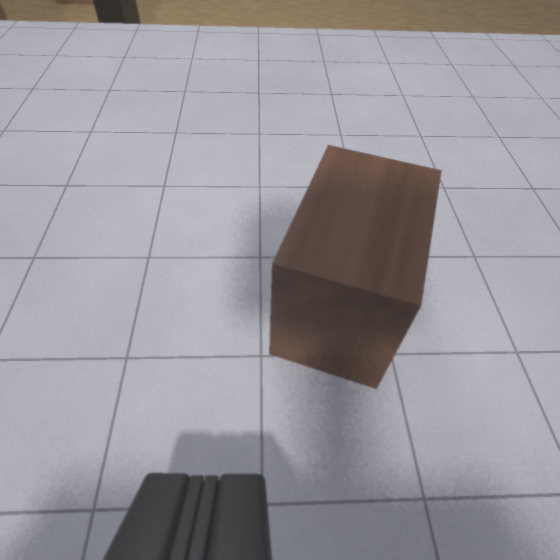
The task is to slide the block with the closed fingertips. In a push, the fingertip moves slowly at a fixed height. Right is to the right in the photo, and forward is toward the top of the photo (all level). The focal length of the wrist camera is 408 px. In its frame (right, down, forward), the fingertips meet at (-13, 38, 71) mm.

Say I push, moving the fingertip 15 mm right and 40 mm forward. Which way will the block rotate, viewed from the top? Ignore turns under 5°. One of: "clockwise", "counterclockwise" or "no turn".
clockwise

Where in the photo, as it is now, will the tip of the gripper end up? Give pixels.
(286, 310)

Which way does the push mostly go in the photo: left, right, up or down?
up
